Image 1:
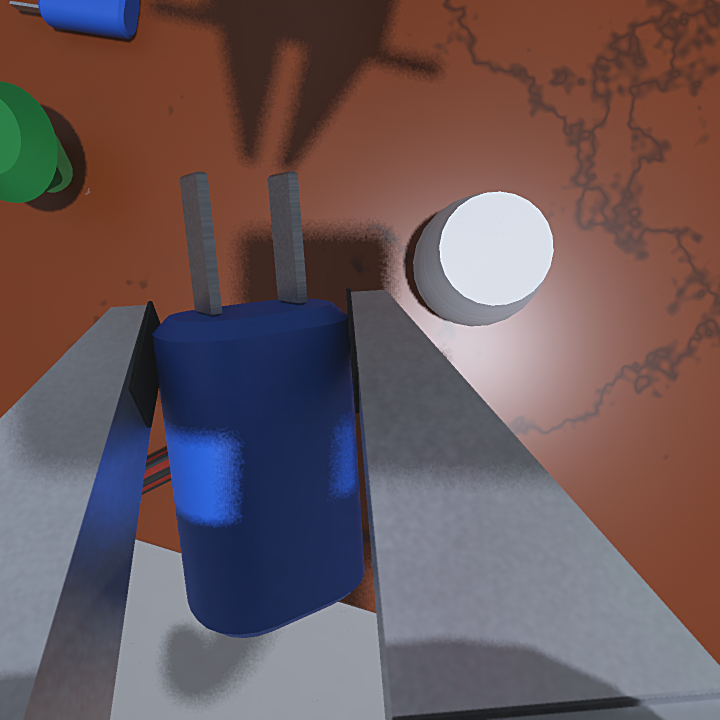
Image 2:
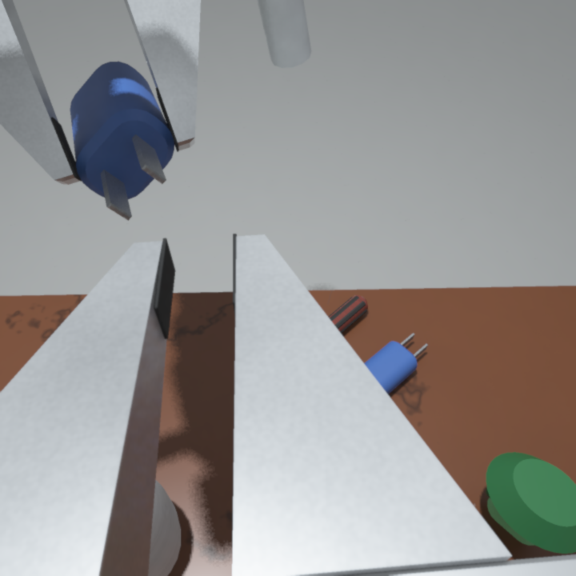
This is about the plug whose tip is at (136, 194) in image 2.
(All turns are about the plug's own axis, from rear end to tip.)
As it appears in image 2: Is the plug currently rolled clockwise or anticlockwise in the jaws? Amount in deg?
Anticlockwise, 31.4°
